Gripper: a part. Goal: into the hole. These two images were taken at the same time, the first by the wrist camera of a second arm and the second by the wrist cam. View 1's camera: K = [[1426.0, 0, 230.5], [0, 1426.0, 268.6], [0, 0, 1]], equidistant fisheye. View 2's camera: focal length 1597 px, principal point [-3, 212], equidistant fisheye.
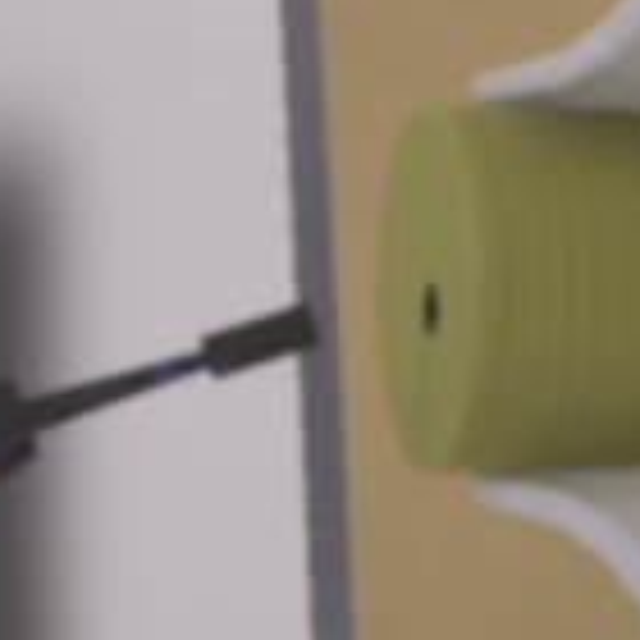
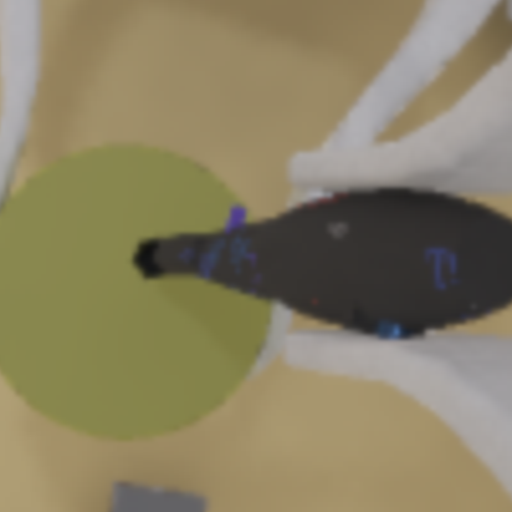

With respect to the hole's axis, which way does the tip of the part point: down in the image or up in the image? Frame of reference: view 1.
Up

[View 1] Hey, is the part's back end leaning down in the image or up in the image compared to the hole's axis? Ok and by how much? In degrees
Down, 18°
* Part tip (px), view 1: [311, 323]
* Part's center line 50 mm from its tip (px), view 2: [420, 260]
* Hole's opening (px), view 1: [430, 310]
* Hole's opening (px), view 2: [154, 258]
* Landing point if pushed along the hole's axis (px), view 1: [430, 323]
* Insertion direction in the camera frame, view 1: [0.99, 0.01, 0.13]
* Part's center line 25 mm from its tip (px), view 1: [36, 414]
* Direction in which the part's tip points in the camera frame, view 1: [0.94, -0.30, 0.15]
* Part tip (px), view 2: [172, 254]
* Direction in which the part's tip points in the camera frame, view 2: [-0.28, 0.01, 0.96]

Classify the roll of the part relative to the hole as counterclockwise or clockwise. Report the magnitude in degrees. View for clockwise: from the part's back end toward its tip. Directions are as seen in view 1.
Can't tell exactly from this view: probably between 5° clockwise and 25° counterclockwise. I'd look again from closer, or from another side.
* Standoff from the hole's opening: 10.8 mm
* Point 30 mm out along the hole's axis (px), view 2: [179, 236]

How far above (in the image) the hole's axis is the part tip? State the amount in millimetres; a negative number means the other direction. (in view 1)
-1.2

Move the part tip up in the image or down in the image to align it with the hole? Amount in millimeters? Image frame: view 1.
Up, 1.2 mm
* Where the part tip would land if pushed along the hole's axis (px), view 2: [164, 261]
